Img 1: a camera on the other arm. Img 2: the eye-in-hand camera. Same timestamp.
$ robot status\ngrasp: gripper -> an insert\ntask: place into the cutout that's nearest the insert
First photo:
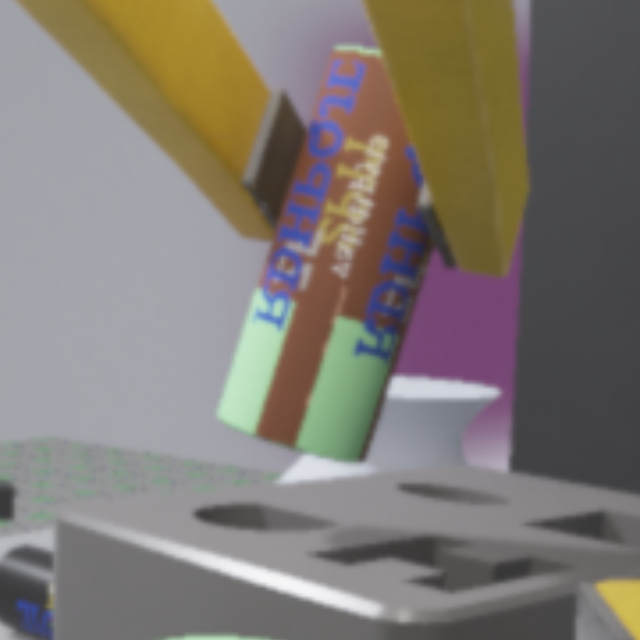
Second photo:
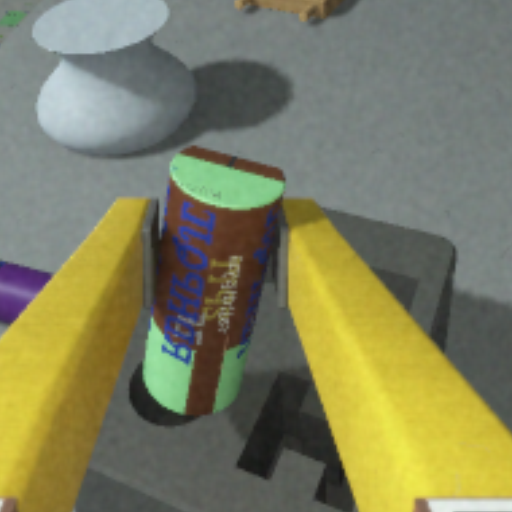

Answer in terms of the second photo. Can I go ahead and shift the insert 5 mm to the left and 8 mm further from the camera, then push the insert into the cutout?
No. Tilt the insert's upper end 15 degrees to the left and 3 degrees nearer to the camera, pivoting on its tip. Roll it 10 degrees clockwise, as seen from its upper end. Then make that move, and slide it straight in.
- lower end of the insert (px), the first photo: (291, 440)
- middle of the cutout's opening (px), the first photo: (266, 516)
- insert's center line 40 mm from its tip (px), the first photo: (373, 178)
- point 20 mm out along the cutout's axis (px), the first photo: (272, 387)
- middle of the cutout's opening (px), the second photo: (174, 384)
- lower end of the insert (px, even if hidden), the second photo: (192, 375)
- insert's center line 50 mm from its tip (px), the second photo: (223, 198)
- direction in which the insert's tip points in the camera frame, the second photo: [-0.14, 0.87, 0.47]
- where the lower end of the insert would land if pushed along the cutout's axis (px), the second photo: (198, 408)
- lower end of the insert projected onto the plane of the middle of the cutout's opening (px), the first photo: (287, 529)
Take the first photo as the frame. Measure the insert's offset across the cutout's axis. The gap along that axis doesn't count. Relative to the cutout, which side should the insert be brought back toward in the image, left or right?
Left
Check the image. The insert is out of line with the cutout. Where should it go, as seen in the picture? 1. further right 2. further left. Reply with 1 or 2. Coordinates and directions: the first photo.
2
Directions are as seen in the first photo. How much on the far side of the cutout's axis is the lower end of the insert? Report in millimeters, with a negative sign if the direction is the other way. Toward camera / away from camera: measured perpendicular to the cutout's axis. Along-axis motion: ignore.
-9
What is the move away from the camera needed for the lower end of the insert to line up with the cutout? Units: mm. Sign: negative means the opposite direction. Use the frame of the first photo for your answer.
9
